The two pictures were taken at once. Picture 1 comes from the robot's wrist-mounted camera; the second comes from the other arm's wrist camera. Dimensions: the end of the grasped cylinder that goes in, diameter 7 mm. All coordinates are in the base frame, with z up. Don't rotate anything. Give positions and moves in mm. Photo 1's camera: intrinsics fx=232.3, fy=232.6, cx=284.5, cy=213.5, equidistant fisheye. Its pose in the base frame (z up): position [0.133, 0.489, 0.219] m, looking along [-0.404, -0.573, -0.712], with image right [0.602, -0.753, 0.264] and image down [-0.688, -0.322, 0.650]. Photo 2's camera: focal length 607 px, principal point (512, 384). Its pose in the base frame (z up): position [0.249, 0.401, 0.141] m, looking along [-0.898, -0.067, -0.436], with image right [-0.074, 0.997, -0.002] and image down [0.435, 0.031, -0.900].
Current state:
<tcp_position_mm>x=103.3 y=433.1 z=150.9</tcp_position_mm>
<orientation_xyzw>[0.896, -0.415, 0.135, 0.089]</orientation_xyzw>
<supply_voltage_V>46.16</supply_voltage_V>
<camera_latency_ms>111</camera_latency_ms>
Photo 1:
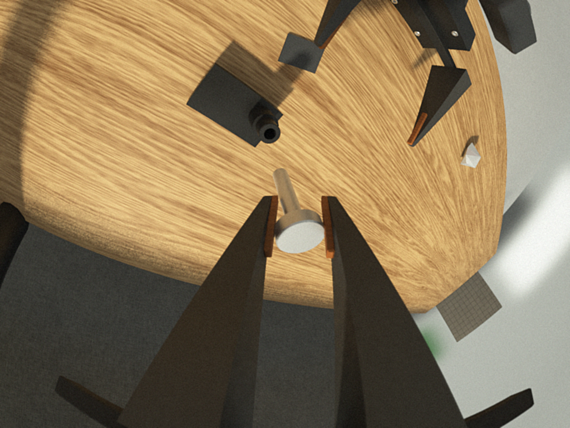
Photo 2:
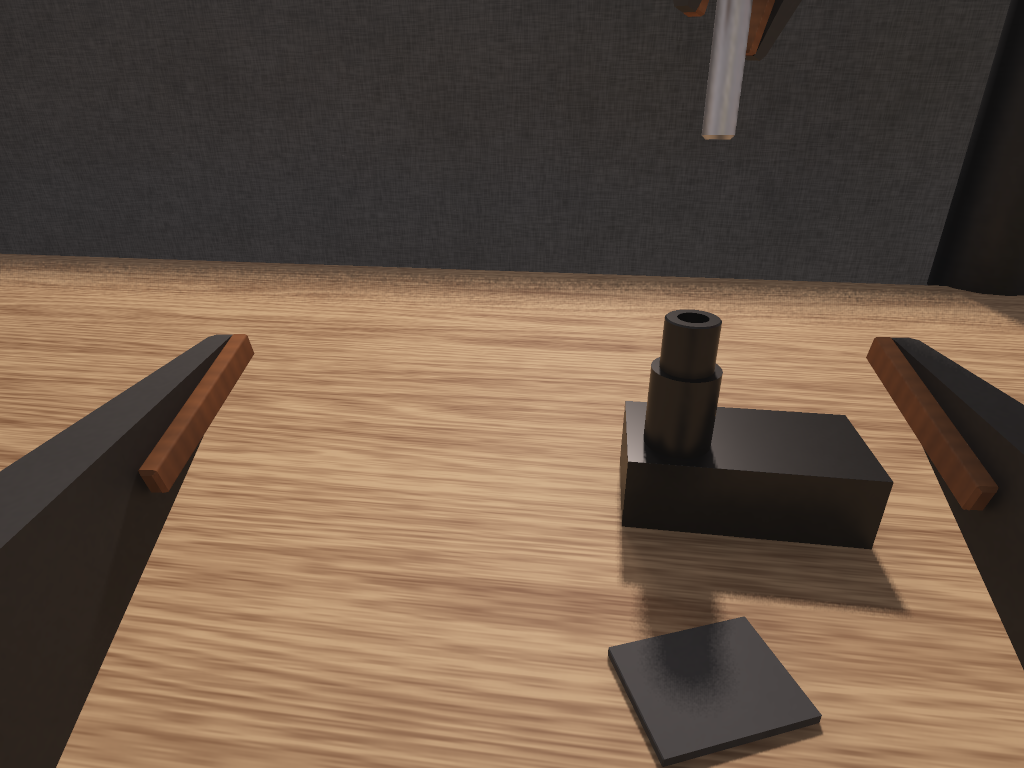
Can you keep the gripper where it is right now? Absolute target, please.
x=103.3 y=433.1 z=150.9
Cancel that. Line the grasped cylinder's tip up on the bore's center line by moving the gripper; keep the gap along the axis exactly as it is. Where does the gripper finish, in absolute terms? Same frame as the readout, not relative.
x=108.4 y=431.9 z=150.9
